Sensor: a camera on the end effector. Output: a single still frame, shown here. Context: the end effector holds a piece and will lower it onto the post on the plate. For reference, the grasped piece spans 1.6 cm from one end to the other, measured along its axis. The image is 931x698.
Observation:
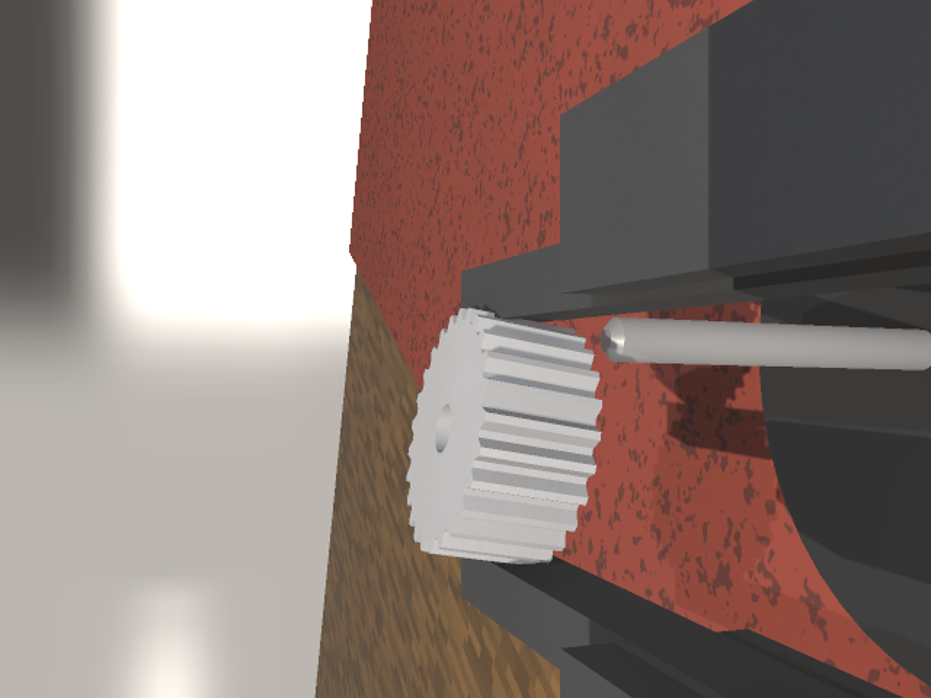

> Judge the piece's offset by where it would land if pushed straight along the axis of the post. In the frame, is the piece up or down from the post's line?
It's down from the line in the frame.
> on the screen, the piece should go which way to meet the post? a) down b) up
b
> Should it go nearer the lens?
Yes
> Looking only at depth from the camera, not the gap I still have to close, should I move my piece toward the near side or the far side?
Toward the near side.
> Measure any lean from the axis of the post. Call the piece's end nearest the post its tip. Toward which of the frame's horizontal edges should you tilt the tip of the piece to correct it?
Toward the top edge
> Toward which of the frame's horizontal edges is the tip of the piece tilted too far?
Toward the bottom edge
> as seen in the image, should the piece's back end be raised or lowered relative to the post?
it should be lowered.
